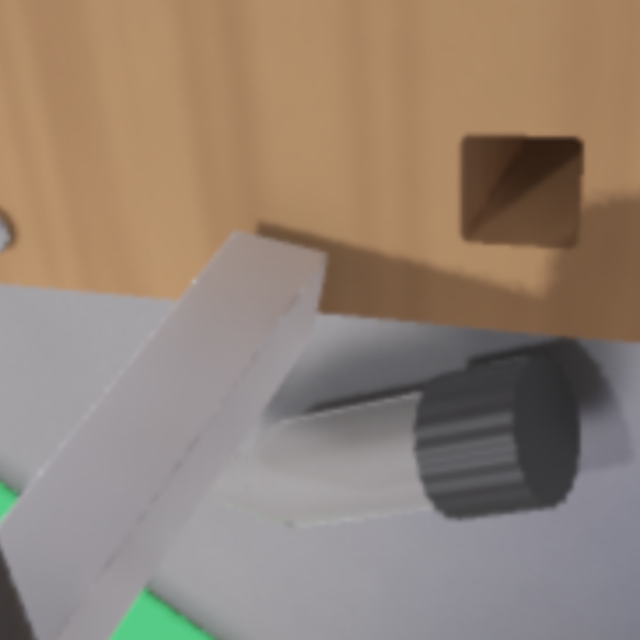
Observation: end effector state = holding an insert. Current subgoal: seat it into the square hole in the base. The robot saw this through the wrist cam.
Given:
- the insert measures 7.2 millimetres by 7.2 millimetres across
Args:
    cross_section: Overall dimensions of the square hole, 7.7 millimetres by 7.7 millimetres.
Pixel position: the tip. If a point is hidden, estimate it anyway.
[273, 285]
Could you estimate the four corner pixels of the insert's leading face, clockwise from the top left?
[234, 227], [330, 251], [311, 340], [221, 316]
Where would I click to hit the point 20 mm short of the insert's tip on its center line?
[169, 426]
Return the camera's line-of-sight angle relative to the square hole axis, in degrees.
33.3°
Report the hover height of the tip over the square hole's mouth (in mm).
2.2 mm
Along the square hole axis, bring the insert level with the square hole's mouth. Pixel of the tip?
[285, 268]
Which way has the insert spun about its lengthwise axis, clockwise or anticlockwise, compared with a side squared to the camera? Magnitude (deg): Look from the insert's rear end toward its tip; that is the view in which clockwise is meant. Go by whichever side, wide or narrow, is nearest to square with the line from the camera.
Anticlockwise, 24.1°
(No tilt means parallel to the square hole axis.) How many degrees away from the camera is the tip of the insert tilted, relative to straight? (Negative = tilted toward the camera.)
7.8°
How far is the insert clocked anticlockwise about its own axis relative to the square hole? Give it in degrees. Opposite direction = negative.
-12.7
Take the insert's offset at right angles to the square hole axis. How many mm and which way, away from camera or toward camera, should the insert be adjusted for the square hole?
14.8 mm toward the camera.
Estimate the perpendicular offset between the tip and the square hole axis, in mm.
18.1 mm
